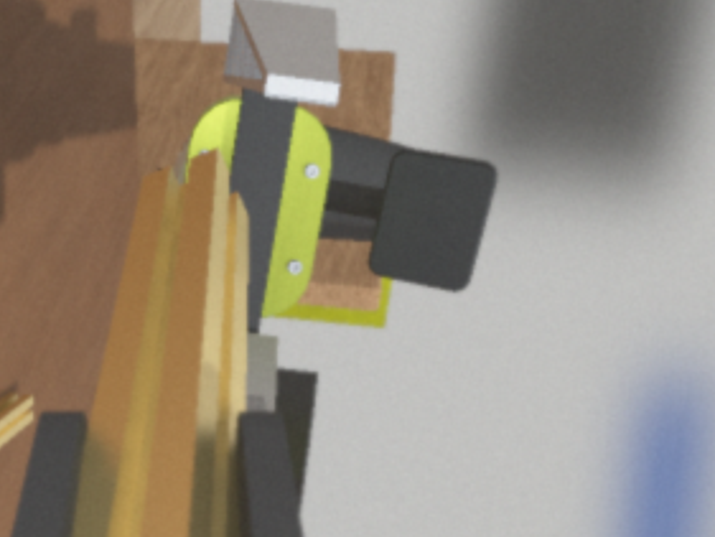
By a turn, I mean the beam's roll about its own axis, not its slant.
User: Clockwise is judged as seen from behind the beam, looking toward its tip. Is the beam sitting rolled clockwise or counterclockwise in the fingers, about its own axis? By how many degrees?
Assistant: Counterclockwise, 24 degrees
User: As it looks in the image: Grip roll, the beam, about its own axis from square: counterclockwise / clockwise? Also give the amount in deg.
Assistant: Counterclockwise, 24 degrees
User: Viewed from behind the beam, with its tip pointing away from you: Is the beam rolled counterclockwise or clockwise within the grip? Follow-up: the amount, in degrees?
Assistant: Counterclockwise, 24 degrees
